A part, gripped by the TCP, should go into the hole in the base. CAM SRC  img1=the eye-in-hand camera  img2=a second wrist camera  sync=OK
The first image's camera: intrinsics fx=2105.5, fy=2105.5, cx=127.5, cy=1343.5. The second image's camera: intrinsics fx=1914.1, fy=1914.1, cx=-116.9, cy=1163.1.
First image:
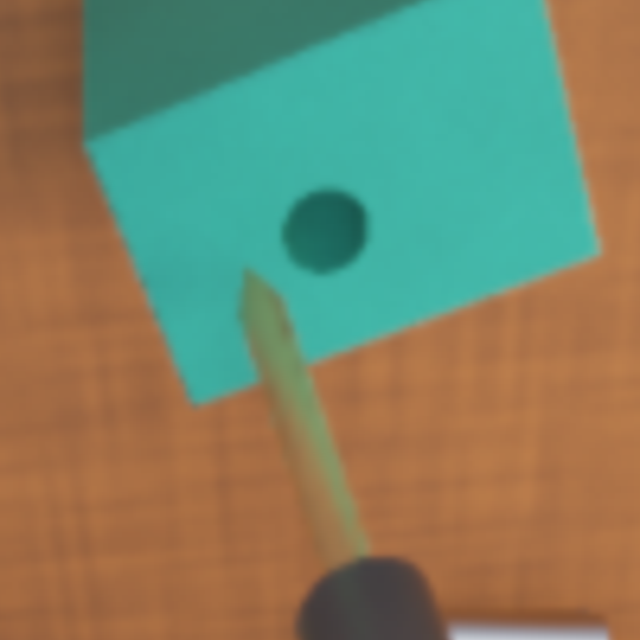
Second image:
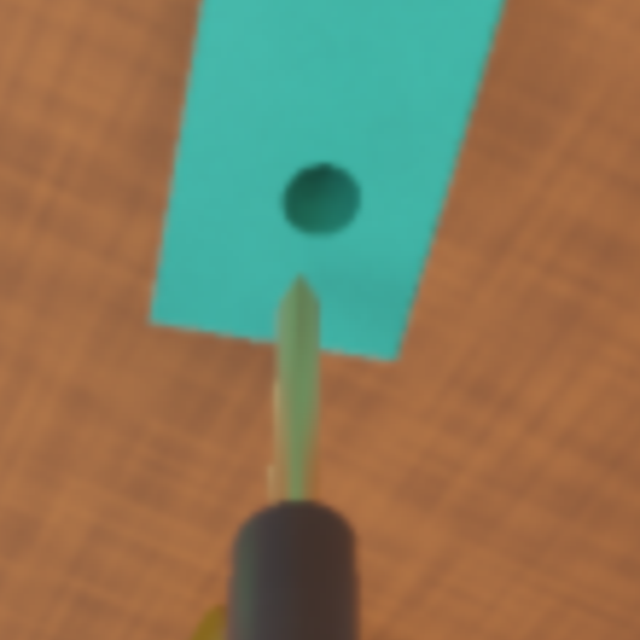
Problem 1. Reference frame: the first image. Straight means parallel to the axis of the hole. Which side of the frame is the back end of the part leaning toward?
Right

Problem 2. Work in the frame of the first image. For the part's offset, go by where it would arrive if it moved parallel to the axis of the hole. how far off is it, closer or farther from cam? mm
farther, 0.9 mm

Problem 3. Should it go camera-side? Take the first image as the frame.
Yes.

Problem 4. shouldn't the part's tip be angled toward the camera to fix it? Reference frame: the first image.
no

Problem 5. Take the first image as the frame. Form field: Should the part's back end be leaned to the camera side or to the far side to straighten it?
The back end should be leaned 2° to the camera side.

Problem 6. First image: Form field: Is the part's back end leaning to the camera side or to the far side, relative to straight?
The back end leans 2° to the far side.

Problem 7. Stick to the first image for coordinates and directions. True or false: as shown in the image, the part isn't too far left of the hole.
False

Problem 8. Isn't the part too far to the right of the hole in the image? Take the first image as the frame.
No

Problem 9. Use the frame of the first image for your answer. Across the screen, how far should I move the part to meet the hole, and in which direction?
5.5 mm to the right
